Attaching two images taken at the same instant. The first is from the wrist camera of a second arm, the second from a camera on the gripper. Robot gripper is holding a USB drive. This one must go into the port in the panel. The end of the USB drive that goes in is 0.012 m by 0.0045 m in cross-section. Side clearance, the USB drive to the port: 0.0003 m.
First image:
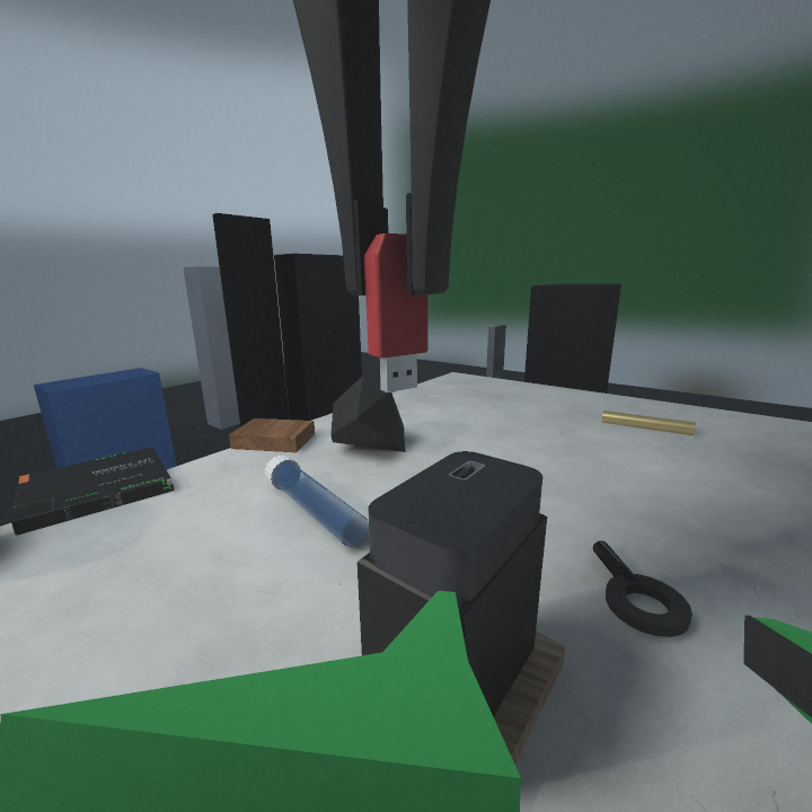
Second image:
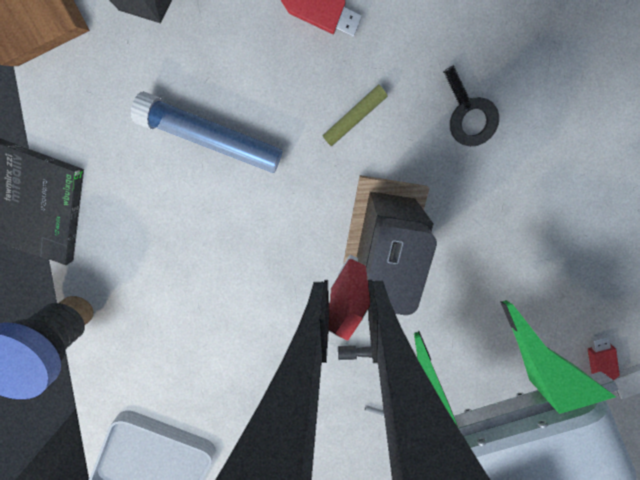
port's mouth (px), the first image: x=467, y=469
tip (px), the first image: x=399, y=389
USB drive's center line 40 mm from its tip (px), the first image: x=396, y=264
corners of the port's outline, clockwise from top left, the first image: x=450, y=474, x=470, y=461, x=484, y=465, x=464, y=479
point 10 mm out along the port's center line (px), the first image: x=468, y=440
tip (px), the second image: x=347, y=265
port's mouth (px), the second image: x=395, y=252
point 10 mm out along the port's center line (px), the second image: x=397, y=260
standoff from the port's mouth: 22.8 mm
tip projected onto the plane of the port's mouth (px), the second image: x=347, y=247
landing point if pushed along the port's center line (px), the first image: x=400, y=451
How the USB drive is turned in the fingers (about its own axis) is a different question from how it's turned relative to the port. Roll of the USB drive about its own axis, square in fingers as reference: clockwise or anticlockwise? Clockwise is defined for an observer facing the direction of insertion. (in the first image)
clockwise
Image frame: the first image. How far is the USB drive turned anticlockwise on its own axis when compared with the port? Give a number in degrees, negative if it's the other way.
-19
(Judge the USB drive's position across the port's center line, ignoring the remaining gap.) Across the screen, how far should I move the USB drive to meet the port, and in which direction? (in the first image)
22.5 mm to the right
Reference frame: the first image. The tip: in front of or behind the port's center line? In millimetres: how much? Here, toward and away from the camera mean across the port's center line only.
behind, 13.9 mm
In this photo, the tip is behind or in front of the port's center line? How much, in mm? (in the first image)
behind, 13.9 mm
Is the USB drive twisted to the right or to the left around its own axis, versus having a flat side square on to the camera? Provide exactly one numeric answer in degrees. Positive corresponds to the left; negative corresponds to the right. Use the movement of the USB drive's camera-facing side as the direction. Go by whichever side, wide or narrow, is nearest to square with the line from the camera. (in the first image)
-32
